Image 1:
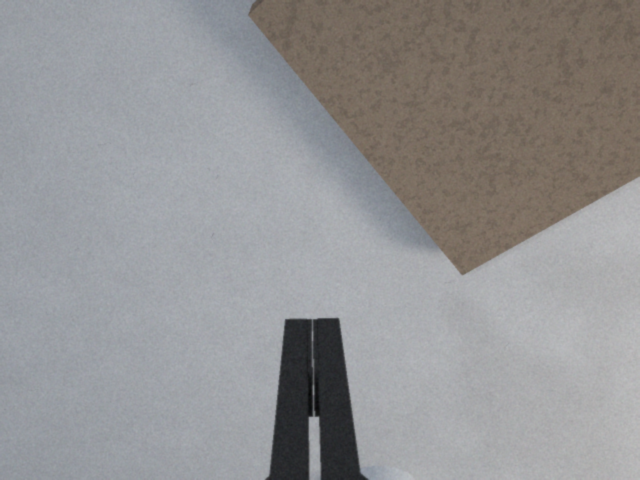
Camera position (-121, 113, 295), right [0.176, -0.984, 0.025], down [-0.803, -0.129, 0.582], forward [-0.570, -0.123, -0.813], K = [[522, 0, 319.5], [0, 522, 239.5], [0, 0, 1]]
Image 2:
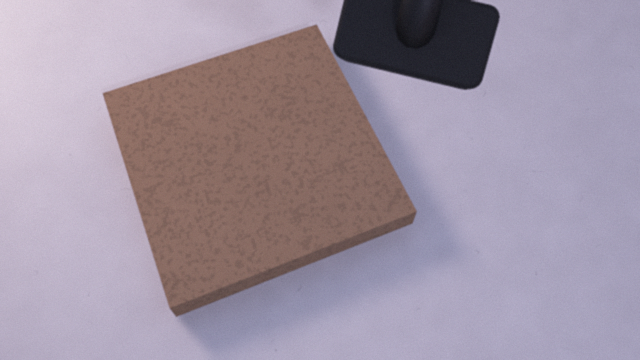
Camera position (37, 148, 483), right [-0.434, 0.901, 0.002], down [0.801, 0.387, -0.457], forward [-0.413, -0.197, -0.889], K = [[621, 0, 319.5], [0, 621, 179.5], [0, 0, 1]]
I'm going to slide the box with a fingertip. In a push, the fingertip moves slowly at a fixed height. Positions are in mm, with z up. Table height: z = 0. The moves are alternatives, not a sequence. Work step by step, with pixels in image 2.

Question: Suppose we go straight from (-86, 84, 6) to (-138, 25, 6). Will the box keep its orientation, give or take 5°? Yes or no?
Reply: Center of mass: (253, 156)
Path: (312, 300) to (277, 215)
The line of the push goes through the center of mass.
That leaves almost no lever to turn it.
Answer: Yes

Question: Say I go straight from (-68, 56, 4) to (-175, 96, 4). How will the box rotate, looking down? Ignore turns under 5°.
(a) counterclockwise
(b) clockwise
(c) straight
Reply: Center of mass: (253, 156)
Path: (270, 305) to (371, 213)
Looking along the push, its line passes 106 mm right of the center of mass.
Pushing on the right turns it counterclockwise.
Answer: a

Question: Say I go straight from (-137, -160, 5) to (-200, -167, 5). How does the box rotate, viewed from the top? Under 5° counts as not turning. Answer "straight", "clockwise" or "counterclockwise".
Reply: Center of mass: (253, 156)
Path: (93, 134) to (126, 80)
Looking along the push, its line passes 146 mm left of the center of mass.
Pushing on the left turns it clockwise.
Answer: clockwise

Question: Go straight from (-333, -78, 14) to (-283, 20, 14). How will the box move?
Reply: Center of mass: (253, 156)
Path: (275, 8) to (343, 80)
Looking along the push, its line passes 112 mm left of the center of mass.
Pushing on the left turns it clockwise.
Answer: It slides, and turns clockwise by about 25° (seen from above).

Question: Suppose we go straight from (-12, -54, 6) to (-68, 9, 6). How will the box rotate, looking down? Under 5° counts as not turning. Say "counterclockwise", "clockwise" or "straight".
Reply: Center of mass: (253, 156)
Path: (111, 308) to (218, 279)
Looking along the push, its line passes 98 mm right of the center of mass.
Pushing on the right turns it counterclockwise.
Answer: counterclockwise

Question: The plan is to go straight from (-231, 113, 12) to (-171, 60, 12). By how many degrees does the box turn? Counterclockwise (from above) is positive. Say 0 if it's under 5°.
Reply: Center of mass: (253, 156)
Path: (416, 164) to (331, 196)
Looking along the push, its line passes 62 mm left of the center of mass.
Pushing on the left turns it clockwise.
Answer: -16

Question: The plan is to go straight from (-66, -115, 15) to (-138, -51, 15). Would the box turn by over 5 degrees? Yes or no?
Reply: Center of mass: (253, 156)
Path: (84, 216) to (196, 176)
Looking along the push, its line passes 1 mm right of the center of mass.
That leaves almost no lever to turn it.
Answer: No
